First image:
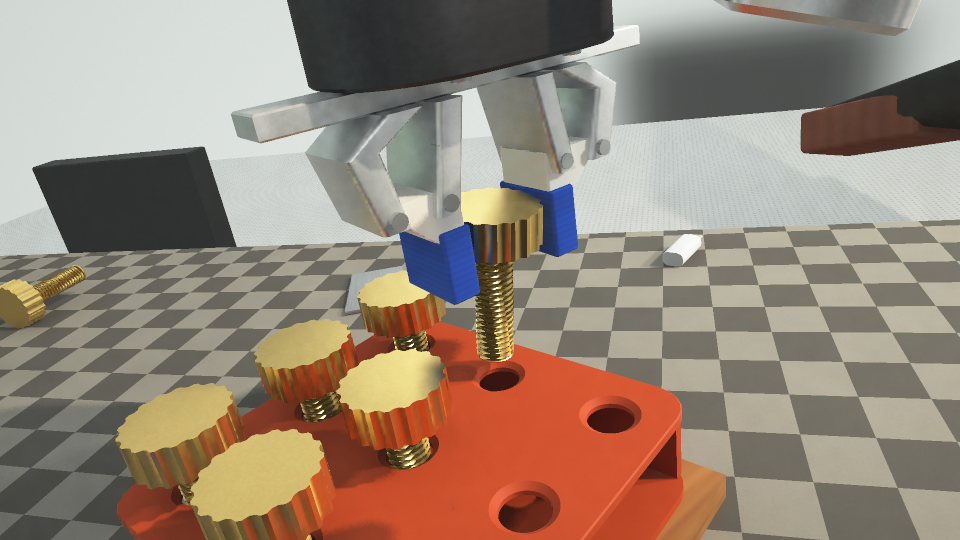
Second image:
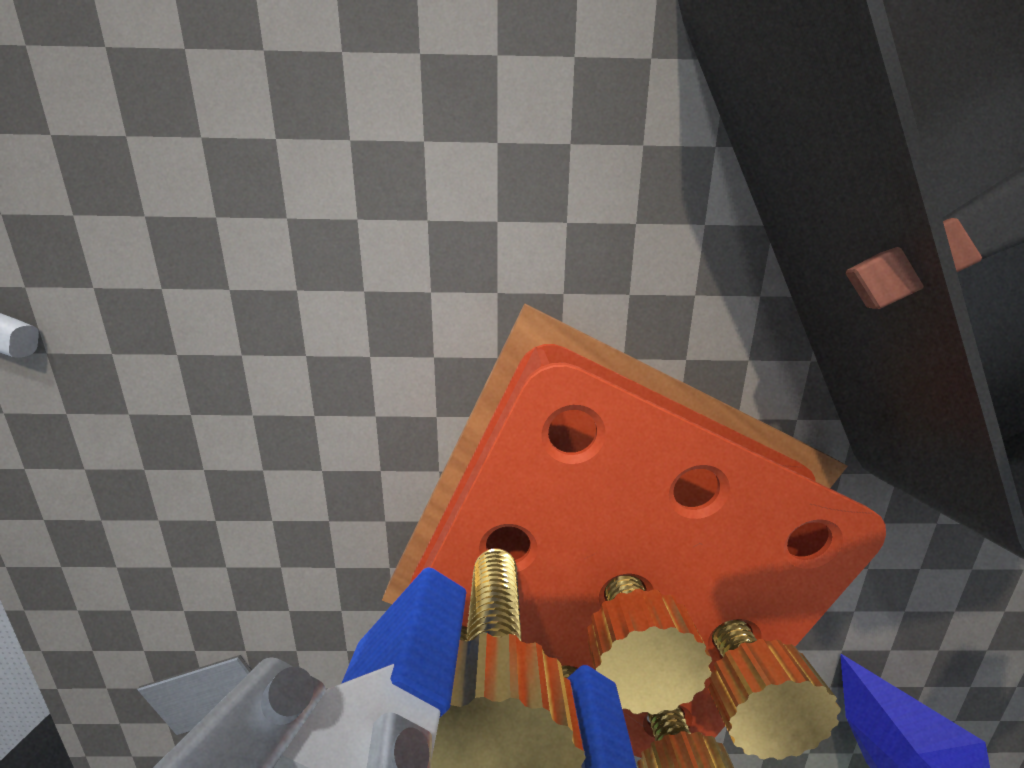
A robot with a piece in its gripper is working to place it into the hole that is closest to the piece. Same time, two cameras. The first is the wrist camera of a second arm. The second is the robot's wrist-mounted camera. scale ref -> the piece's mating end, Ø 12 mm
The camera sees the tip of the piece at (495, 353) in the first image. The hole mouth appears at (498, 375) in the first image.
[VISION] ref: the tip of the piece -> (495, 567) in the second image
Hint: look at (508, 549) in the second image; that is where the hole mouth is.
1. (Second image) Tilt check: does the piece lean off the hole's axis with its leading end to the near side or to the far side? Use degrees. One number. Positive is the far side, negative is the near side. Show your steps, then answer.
If it were straight, the piece would be seen about 42° from end-on
It's seen about 34° from end-on
Its rear end leans 42 - 34 = 8° to the near side, so its leading end points to the far side
=> 8
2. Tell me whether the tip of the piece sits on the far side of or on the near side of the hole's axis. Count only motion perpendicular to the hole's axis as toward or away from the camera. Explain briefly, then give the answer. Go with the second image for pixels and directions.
The second image: leading end at (495, 567), hole at (508, 549)
The first image: leading end at (495, 353), hole at (498, 375)
Let g be the gap along the axis, d the offset away from the second image's camera, and s the offset to the right in the second image
s ≈ -3.5 mm
In the second image it looks 4.6 mm out along the axis: 0.63 g + 0.77 d + 0.02 s = 4.6
In the first image it looks 0.2 mm across the axis (right is positive): -0.94 d - 0.33 s = 0.2
Solving: g = 6.2 mm, d = 1.0 mm
=> Far side
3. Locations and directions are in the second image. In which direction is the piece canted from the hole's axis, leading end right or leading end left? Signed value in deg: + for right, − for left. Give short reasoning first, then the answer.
Leading end at (495, 567)
30 mm back along its center line: (493, 661)
If it were straight, that would be at (489, 676)
The difference has a component of 3.2 px right
At about 4.99 px/mm, that's 3.2 / 4.99 = 0.6 mm
Its rear end leans asin(0.6 / 30) = 1° that way, so its leading end points left
=> -1
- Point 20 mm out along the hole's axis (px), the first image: (489, 320)
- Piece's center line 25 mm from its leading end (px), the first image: (493, 283)
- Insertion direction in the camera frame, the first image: [0.14, 0.90, 0.40]
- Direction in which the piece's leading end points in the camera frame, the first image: [0.03, 0.89, 0.46]
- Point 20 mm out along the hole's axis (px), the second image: (507, 606)
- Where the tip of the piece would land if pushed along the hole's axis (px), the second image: (496, 551)
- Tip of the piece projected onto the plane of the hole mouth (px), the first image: (498, 369)
